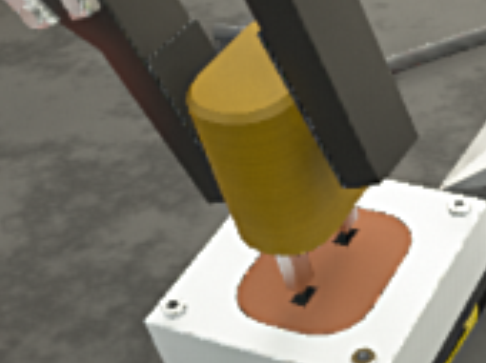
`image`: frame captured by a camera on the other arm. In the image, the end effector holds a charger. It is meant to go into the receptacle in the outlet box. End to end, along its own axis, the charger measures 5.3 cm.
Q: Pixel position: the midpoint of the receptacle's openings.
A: (325, 265)

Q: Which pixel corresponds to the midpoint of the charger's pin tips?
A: (324, 253)

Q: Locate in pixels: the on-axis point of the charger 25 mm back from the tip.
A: (299, 171)

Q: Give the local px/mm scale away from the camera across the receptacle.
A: 2.7

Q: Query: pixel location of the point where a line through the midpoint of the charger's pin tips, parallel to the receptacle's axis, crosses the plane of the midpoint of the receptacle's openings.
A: (327, 262)

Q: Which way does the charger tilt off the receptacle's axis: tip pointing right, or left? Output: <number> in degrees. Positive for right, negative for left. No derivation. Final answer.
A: +2.0

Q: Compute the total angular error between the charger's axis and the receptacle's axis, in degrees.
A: 2.0
